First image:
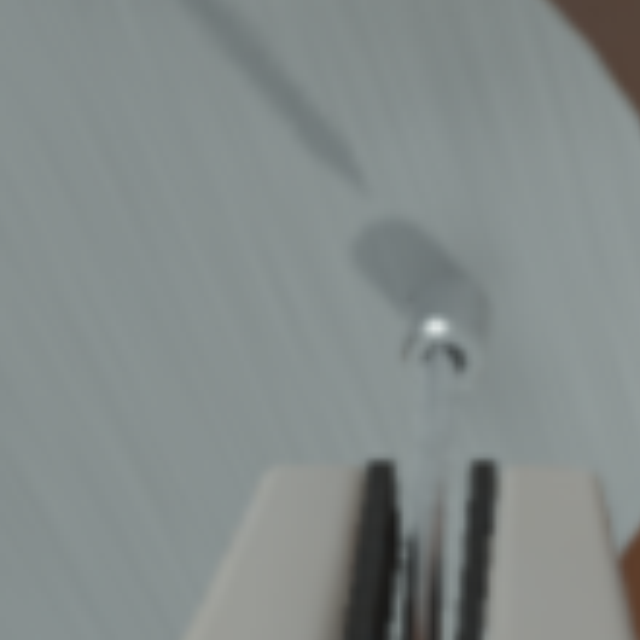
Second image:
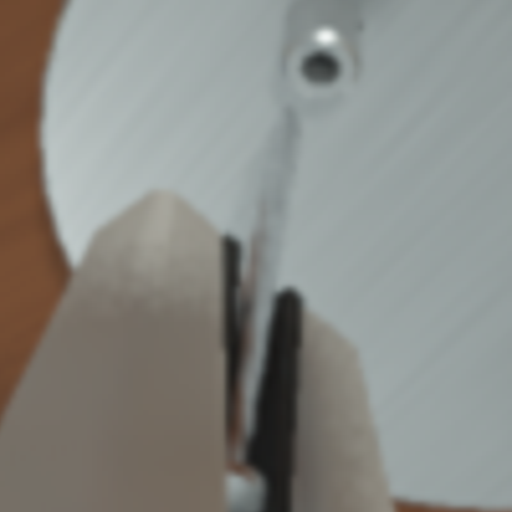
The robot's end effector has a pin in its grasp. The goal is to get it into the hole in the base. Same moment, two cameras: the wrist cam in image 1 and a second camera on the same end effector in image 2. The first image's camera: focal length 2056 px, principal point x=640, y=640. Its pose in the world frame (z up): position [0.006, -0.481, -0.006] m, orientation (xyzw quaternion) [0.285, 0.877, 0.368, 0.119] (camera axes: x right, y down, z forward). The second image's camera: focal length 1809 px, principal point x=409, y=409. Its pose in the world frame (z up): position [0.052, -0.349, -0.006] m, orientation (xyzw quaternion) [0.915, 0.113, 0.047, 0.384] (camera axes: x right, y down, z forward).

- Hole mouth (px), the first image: x=444, y=360
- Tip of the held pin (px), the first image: x=440, y=343
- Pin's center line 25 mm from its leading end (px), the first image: x=423, y=606
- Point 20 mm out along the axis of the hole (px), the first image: x=421, y=575
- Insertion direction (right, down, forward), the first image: [0.00, -0.71, 0.70]
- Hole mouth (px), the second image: x=320, y=68
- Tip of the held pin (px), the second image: x=291, y=102
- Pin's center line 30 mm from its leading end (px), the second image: x=236, y=410
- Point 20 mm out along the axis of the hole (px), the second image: x=309, y=255
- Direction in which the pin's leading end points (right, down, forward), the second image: [0.06, -0.72, 0.69]
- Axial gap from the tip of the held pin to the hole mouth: 1.6 mm
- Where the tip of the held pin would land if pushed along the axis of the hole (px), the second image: x=292, y=88
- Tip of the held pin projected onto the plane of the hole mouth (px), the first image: x=442, y=327
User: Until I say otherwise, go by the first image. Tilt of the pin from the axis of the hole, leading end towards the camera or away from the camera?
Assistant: Away
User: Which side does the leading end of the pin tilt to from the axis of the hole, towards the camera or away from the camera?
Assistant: Away
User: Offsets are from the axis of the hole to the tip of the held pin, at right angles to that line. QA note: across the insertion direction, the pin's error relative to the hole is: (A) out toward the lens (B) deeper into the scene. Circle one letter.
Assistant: A
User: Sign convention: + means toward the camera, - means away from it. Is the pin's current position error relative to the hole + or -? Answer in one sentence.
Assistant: The error is +.
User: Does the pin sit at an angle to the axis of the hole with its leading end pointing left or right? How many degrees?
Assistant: Left, 1°
